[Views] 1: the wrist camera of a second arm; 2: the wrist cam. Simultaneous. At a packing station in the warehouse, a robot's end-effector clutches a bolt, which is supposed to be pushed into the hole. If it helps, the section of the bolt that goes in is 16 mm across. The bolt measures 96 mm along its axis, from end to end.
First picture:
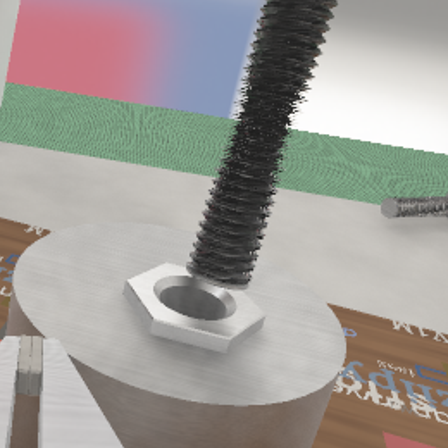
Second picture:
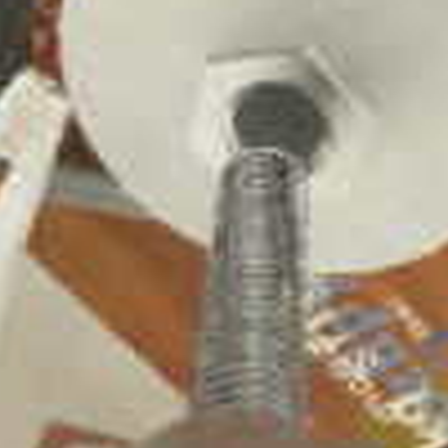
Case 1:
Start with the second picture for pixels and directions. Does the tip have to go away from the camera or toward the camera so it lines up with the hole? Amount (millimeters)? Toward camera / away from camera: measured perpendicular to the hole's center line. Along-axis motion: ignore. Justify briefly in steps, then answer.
The second picture: tip at (263, 184), hole at (276, 131)
The first picture: tip at (216, 278), hole at (194, 296)
Let g be the gap along the axis, d the offset away from the second picture's camera, and s the offset to the right in the second picture
s ≈ 1.4 mm
In the second picture it looks 9.3 mm out along the axis: 0.57 g + 0.82 d = 9.3
In the first picture it looks 5.5 mm out along the axis: 0.88 g - 0.41 d + 0.24 s = 5.5
Solving: g = 8.4 mm, d = 5.5 mm
Final answer: 5.5 mm toward

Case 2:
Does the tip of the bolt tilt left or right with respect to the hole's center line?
Left

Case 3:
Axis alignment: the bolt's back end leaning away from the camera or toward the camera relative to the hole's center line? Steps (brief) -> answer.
Tip at (263, 184)
50 mm back along its center line: (250, 357)
If it were straight, that would be at (184, 384)
The difference has a component of 42.6 px toward the camera
At about 4.86 px/mm, that's 42.6 / 4.86 = 8.8 mm
Its back end leans asin(8.8 / 50) = 10° that way, so its tip points away from the camera
Final answer: Toward
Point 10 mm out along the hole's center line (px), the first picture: (203, 261)
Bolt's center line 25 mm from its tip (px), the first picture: (246, 179)
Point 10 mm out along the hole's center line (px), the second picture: (263, 162)
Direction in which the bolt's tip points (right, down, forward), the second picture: [0.00, -0.51, 0.86]
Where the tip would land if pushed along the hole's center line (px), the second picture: (274, 157)
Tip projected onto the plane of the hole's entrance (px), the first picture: (208, 308)

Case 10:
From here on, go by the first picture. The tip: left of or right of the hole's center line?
Right

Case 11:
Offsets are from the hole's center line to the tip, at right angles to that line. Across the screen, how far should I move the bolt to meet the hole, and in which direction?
4.0 mm to the left
